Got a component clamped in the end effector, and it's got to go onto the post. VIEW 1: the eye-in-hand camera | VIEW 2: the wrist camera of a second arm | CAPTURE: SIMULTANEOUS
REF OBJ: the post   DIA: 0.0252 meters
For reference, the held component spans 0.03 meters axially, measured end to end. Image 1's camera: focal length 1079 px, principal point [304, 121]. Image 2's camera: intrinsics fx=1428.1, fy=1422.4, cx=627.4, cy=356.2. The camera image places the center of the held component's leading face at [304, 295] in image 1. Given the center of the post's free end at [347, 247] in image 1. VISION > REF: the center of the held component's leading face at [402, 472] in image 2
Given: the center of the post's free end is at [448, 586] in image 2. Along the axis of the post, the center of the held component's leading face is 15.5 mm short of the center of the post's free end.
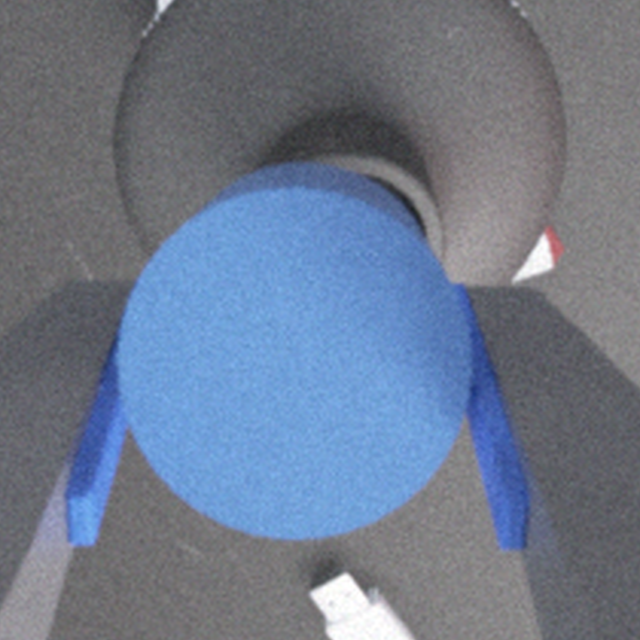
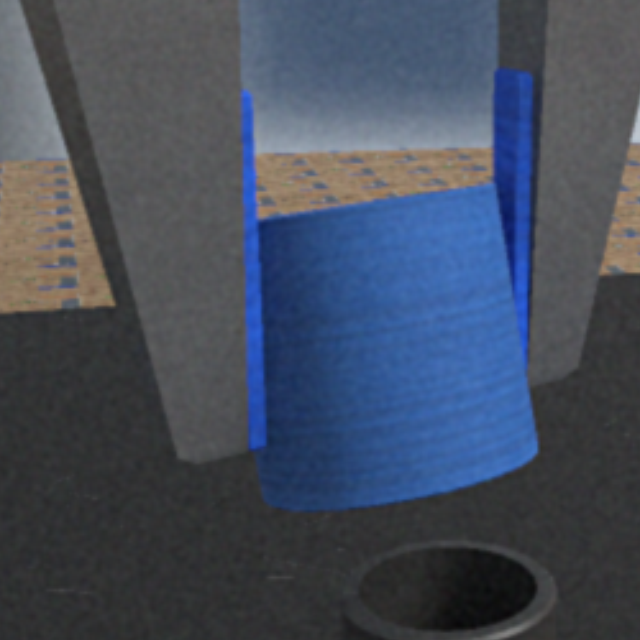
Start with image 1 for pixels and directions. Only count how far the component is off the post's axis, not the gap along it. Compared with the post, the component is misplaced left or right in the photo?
Left
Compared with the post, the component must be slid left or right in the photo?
Right
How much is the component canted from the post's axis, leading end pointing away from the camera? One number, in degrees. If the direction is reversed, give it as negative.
15
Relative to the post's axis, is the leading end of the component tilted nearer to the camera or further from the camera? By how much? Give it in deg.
15° further
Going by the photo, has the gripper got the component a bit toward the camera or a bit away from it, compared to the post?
A bit toward the camera, 1.2 mm.
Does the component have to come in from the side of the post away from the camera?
No
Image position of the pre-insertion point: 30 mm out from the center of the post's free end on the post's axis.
[358, 369]
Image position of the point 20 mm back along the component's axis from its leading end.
[298, 337]
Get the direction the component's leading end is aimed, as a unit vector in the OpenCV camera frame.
[0.03, -0.03, 1.00]
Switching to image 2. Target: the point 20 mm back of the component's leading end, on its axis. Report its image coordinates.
[371, 295]
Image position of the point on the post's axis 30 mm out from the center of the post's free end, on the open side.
[449, 343]
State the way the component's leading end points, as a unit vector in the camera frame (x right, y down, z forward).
[0.15, 0.98, 0.14]
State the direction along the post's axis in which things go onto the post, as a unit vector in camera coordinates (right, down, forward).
[-0.04, 0.94, 0.33]
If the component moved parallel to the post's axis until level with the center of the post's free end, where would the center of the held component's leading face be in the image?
[403, 597]
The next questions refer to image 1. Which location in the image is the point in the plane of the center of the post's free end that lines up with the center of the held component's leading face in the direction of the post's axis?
[304, 240]
